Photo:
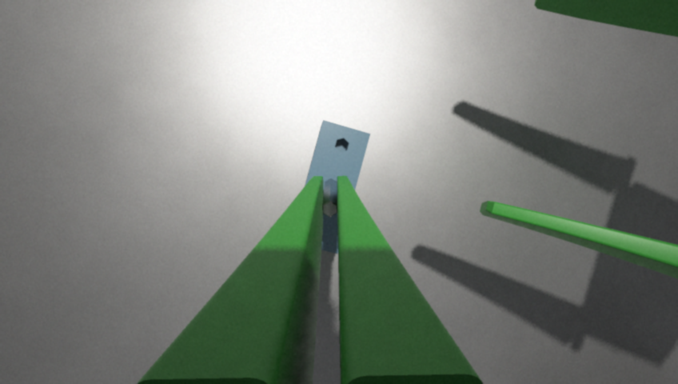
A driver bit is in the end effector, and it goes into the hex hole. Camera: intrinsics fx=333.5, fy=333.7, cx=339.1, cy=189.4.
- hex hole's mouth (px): (342, 145)
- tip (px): (330, 184)
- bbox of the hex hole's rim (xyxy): [335, 138, 348, 151]
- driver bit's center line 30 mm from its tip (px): (330, 206)
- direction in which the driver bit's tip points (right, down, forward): [-0.01, -0.30, 0.96]
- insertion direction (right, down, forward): [-0.11, -0.05, 0.99]
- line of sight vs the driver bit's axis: 16.3°
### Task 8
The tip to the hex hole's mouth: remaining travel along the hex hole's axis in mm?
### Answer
Can't tell exactly from nearly end-on: roughly 0 to 18 mm. A side view would settle it.
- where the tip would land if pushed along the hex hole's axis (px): (329, 184)
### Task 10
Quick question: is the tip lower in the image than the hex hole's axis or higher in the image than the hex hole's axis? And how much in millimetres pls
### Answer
lower, 19.6 mm
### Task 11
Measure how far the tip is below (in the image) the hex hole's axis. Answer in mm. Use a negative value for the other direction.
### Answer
19.6
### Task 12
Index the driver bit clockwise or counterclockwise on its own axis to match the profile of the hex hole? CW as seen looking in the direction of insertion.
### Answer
clockwise
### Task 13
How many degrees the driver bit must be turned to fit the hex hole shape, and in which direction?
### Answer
16.7° clockwise
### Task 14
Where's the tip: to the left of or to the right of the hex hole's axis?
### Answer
left
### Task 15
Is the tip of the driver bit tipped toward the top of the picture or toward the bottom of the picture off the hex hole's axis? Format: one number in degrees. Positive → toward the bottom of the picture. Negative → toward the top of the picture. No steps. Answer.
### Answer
-14.4
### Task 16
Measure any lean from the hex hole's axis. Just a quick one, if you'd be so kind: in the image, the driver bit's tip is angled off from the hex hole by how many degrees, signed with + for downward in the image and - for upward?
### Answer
-14.4°
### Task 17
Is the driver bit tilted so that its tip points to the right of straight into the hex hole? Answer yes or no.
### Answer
yes
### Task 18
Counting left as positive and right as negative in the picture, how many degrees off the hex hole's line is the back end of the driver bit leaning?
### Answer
5.4°
